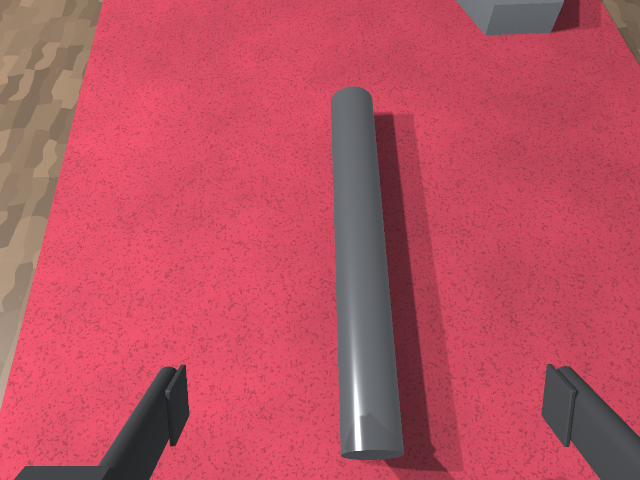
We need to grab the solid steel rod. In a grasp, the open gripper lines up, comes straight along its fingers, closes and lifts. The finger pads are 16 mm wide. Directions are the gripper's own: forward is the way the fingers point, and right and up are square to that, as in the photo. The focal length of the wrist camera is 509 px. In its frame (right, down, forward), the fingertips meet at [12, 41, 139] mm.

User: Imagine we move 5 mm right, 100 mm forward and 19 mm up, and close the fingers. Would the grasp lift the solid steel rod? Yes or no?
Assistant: No
